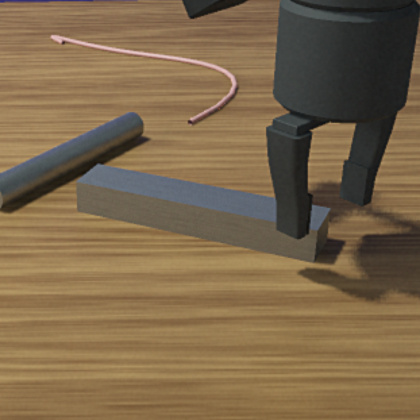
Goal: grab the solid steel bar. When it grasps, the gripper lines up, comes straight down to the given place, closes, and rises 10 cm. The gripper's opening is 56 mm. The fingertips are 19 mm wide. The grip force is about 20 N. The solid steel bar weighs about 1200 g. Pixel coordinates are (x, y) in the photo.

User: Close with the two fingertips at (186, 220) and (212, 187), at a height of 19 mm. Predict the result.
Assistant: It's held firmly, and lifts cleanly.
